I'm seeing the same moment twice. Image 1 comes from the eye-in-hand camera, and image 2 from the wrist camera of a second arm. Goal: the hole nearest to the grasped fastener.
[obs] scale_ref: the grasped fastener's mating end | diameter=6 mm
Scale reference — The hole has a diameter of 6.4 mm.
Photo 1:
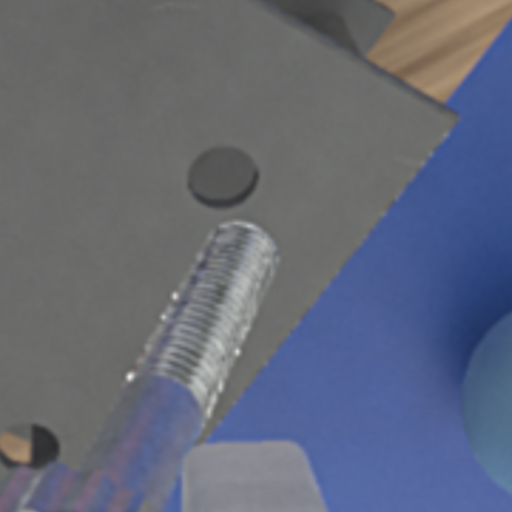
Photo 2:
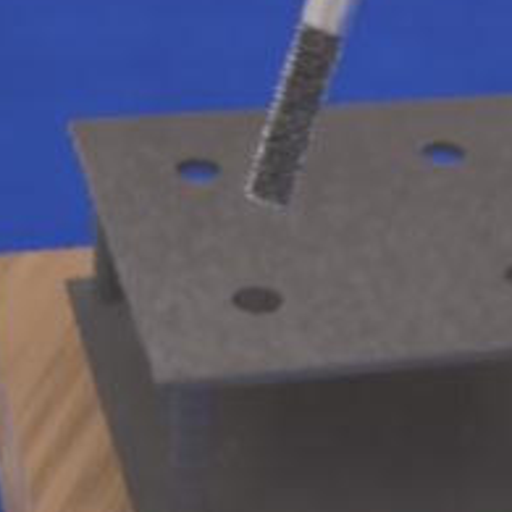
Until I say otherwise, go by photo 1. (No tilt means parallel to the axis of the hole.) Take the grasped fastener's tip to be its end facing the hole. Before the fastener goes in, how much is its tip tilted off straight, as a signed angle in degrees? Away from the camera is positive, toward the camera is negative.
+6°

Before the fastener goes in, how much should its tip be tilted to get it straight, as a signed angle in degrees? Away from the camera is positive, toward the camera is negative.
-6°

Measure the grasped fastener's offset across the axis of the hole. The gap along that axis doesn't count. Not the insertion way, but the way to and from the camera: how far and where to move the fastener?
1 mm farther from the camera

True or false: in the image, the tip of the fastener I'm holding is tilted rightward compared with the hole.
True

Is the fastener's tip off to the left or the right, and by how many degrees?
The right, 20°
